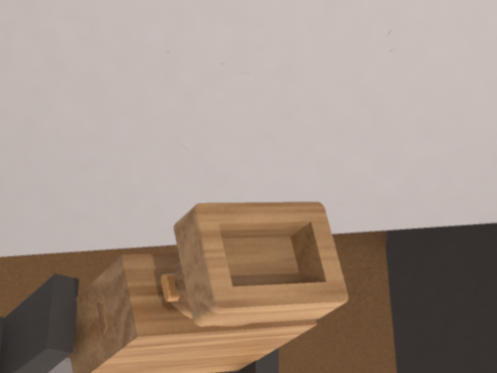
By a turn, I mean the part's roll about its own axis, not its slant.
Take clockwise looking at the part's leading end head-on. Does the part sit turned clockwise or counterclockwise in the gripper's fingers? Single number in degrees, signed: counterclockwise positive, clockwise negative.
15
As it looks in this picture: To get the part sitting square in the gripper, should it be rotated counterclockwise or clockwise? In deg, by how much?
clockwise, 15 degrees
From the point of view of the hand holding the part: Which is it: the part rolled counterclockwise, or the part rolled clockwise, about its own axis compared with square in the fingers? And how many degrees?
clockwise, 15 degrees
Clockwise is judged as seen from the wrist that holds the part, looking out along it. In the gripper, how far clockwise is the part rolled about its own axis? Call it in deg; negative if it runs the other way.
15
